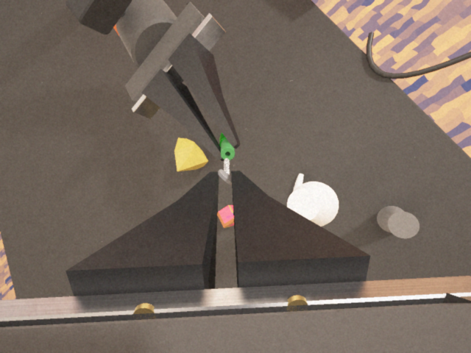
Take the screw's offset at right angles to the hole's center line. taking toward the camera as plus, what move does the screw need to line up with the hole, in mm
+4.7 mm
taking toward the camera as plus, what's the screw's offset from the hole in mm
-4.7 mm
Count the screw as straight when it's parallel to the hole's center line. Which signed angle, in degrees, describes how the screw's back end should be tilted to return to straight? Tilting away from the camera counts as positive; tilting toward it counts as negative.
+4°
